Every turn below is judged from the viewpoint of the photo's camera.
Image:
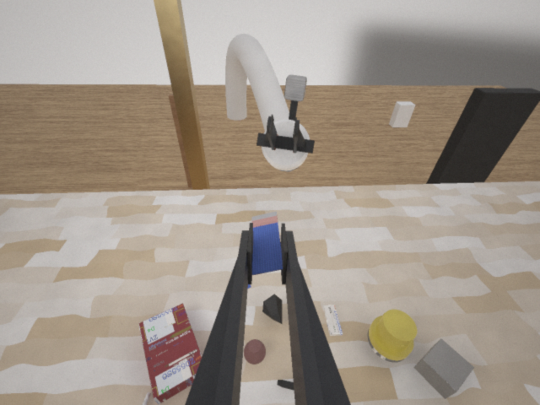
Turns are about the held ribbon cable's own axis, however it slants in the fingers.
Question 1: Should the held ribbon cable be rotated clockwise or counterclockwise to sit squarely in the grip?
clockwise
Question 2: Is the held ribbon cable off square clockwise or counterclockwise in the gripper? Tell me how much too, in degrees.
counterclockwise, 15°
